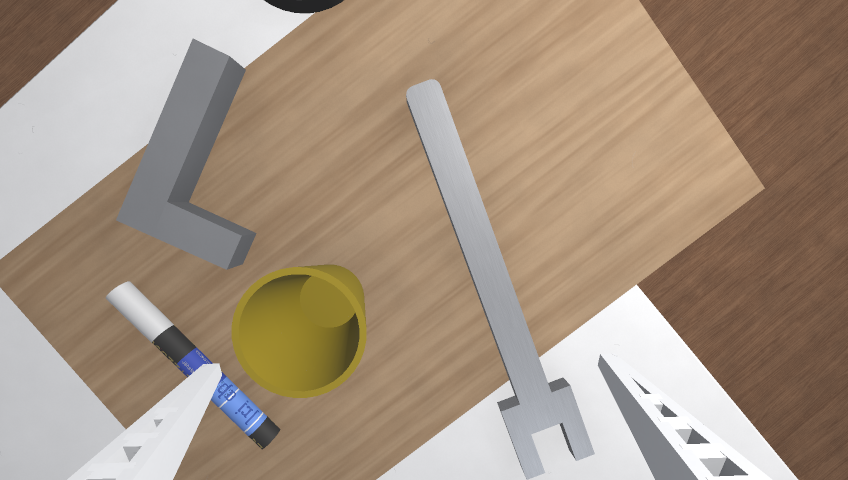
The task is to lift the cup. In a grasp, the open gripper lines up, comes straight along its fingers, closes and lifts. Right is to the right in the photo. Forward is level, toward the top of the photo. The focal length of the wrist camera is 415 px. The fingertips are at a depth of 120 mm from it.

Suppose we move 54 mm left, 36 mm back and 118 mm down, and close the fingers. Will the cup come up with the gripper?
No

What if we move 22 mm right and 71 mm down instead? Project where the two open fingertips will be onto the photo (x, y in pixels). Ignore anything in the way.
(340, 307) and (575, 302)

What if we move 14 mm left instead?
(170, 370) and (551, 360)

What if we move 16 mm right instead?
(277, 368) and (651, 358)

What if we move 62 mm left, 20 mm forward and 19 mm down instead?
(48, 288) and (388, 281)

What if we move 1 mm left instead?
(218, 369) and (597, 359)

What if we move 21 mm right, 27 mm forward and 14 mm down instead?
(303, 266) and (645, 260)

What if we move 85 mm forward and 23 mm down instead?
(242, 84) and (576, 83)

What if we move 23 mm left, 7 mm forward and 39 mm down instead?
(204, 311) and (493, 305)
